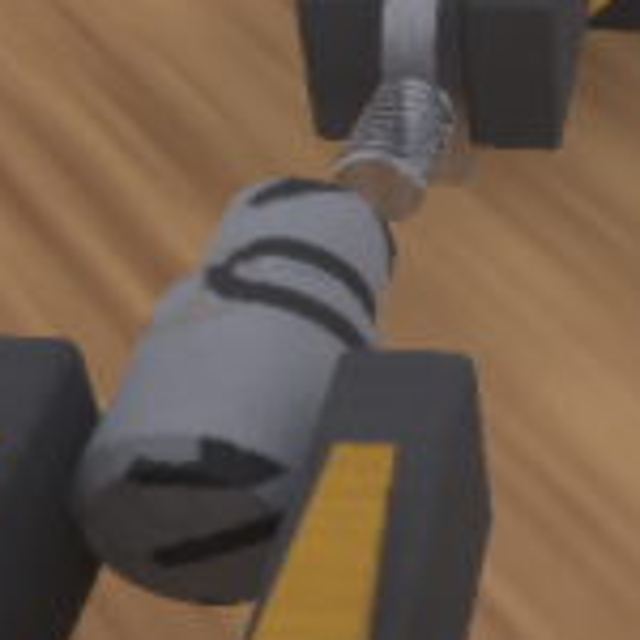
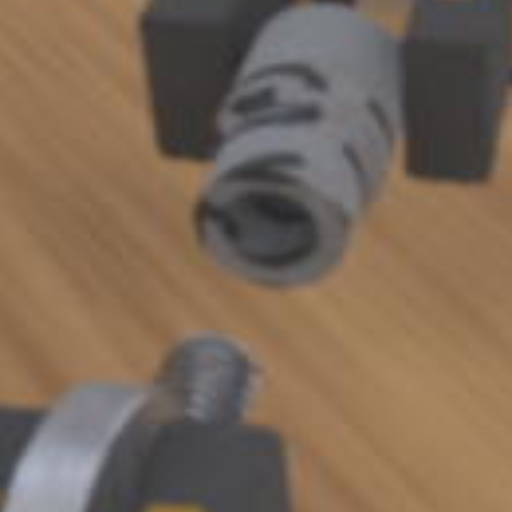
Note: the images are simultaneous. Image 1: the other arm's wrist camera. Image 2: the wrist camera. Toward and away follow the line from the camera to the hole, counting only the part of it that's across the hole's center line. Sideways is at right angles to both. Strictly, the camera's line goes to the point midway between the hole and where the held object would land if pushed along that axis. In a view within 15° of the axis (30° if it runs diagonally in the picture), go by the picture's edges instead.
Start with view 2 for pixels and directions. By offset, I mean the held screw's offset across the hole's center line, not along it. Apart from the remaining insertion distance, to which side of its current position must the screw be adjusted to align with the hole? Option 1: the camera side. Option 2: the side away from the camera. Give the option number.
1

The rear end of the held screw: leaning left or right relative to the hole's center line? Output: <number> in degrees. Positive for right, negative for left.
-4

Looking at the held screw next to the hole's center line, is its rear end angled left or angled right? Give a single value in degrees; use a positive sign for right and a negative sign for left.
-4

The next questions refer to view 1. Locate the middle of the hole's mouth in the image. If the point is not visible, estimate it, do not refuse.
x=308, y=243

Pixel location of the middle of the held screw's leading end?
x=376, y=190

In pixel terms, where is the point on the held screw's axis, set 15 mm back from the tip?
x=427, y=79

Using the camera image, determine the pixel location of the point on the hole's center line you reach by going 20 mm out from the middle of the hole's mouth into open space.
x=372, y=79

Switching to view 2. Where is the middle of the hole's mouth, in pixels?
x=270, y=230

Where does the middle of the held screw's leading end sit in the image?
x=216, y=366

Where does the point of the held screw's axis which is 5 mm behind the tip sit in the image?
x=192, y=411

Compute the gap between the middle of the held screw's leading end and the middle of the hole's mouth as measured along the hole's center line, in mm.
11.4 mm

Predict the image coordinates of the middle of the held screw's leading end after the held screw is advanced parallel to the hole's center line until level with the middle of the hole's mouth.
x=253, y=272

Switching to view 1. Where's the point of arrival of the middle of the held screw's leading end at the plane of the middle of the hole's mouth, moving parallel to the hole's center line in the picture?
x=340, y=291
